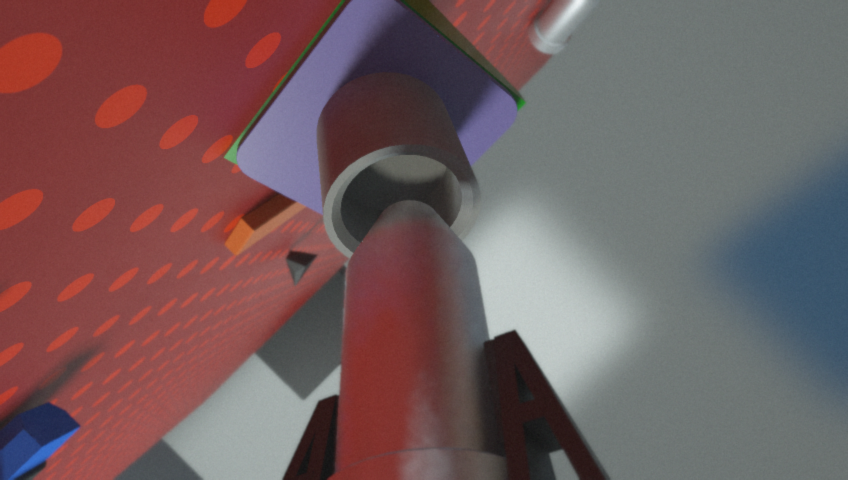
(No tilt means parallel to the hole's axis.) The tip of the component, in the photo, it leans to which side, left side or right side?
right
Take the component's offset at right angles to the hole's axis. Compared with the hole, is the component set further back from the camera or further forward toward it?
Further back
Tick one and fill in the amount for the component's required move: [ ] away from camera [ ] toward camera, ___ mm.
Toward camera, 1.1 mm
